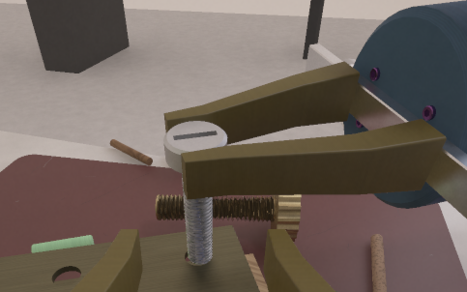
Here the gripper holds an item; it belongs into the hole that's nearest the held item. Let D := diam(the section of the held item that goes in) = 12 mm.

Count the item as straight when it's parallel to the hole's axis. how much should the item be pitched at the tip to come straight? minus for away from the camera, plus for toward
+6°
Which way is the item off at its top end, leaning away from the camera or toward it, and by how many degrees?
Toward the camera, 6°
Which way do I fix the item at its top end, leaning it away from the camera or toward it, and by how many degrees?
Away from the camera, 6°
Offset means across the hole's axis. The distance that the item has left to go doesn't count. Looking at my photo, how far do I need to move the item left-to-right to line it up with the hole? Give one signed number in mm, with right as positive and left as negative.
-1 mm
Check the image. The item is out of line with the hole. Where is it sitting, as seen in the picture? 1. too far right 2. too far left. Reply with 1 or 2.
1
